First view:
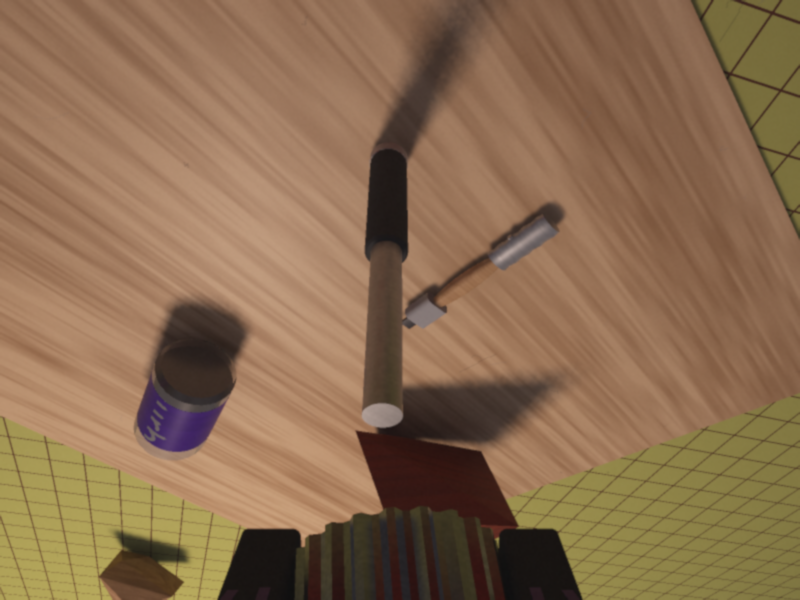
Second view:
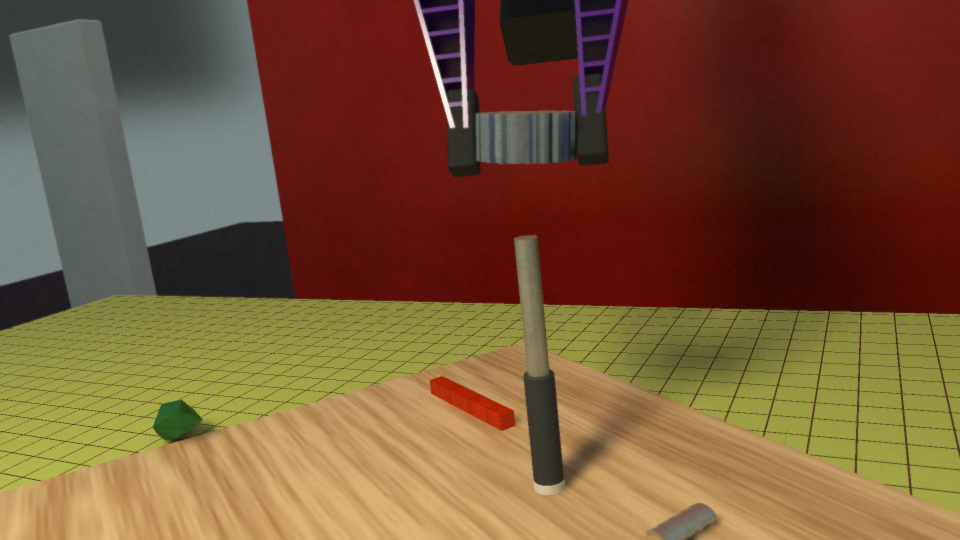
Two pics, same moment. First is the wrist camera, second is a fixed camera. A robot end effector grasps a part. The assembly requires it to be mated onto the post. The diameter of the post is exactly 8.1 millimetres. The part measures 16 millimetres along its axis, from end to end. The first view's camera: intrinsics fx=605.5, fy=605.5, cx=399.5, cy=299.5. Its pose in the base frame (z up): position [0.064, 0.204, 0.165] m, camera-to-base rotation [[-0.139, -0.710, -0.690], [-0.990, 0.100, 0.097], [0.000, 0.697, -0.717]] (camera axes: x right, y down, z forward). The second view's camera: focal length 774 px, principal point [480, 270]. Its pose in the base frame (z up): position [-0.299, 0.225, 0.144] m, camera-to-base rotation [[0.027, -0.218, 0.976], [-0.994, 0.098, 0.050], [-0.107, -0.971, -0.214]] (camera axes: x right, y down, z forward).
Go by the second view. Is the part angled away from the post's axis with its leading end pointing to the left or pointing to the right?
left
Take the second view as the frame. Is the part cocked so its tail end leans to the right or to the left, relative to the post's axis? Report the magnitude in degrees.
5.1° right
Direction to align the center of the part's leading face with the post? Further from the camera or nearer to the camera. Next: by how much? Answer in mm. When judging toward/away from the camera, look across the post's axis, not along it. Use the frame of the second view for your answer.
1.7 mm further
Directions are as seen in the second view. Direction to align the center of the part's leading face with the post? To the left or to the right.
left
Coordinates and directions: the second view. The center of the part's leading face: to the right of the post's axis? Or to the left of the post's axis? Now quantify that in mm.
2.7 mm right
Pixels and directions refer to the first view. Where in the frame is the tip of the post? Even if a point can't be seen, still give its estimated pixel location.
[382, 415]
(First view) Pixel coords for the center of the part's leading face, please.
[396, 555]
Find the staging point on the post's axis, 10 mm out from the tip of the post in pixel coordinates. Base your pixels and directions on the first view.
[381, 460]
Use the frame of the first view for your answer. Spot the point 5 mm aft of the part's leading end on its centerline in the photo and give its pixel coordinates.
[398, 586]
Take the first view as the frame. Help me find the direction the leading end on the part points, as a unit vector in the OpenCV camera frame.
[-0.09, -0.69, 0.72]
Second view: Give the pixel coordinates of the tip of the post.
[525, 237]
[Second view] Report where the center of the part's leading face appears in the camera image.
[526, 159]
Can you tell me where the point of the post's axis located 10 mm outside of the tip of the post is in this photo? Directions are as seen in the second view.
[522, 209]
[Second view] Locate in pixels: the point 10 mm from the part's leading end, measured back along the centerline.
[525, 129]
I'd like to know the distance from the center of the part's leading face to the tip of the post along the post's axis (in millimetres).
27.0
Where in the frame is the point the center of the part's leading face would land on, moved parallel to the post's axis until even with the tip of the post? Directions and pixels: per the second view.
[533, 237]
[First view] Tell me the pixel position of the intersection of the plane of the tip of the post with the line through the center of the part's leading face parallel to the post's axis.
[396, 419]
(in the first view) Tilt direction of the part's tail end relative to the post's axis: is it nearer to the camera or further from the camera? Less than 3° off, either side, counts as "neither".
neither
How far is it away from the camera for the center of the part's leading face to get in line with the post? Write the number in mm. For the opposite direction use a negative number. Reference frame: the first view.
-1.3
